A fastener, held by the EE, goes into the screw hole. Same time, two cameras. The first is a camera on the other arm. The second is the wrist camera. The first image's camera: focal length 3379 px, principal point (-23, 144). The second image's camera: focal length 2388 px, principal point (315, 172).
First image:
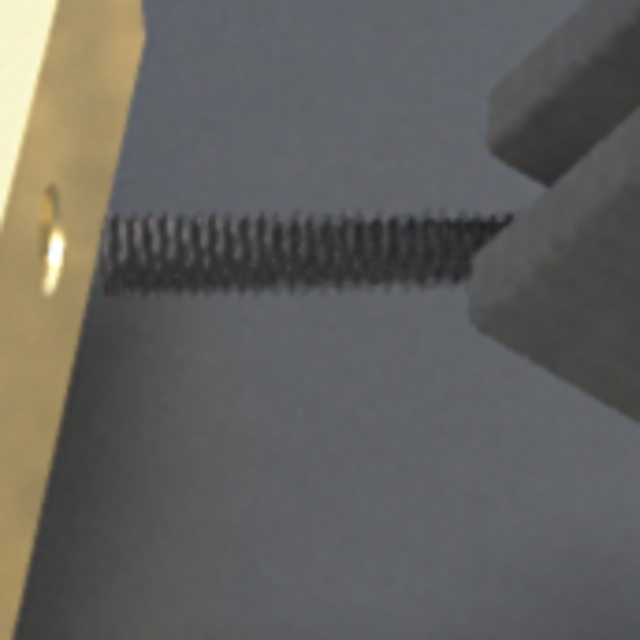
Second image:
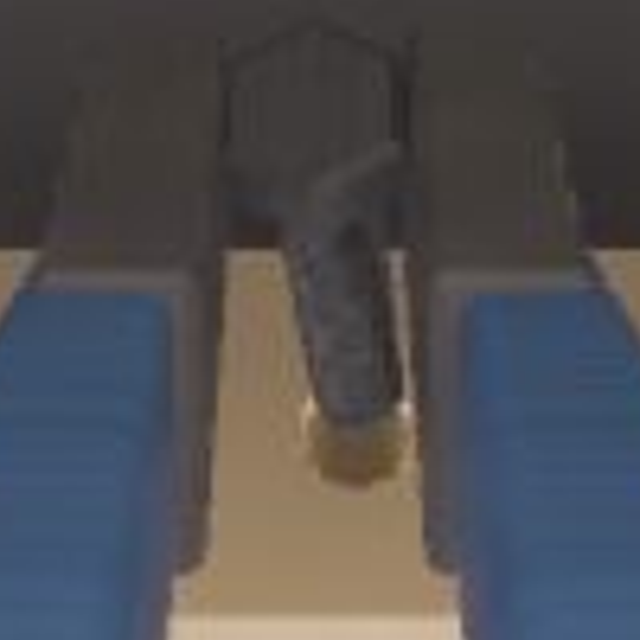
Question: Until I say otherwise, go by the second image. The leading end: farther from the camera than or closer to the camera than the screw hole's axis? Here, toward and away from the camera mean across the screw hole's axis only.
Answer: farther
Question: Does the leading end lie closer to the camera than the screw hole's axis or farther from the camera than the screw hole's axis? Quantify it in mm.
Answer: farther, 1.3 mm
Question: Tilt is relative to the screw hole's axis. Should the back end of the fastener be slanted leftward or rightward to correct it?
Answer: It should be slanted rightward.
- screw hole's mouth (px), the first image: (50, 239)
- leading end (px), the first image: (105, 256)
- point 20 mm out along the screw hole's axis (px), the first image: (348, 251)
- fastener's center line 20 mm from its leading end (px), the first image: (405, 251)
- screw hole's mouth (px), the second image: (358, 434)
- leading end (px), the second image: (359, 392)
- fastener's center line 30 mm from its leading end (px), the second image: (322, 171)
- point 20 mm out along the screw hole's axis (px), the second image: (363, 302)
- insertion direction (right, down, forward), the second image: [0.00, 0.48, 0.88]
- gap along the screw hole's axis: 3.6 mm
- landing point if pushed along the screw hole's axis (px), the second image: (358, 415)
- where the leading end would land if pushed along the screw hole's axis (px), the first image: (51, 253)
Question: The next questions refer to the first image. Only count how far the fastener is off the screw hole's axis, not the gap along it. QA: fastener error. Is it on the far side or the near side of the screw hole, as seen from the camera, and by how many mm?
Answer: Far side, 0.9 mm
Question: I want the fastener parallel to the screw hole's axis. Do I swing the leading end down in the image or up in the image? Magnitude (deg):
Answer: up, 3°
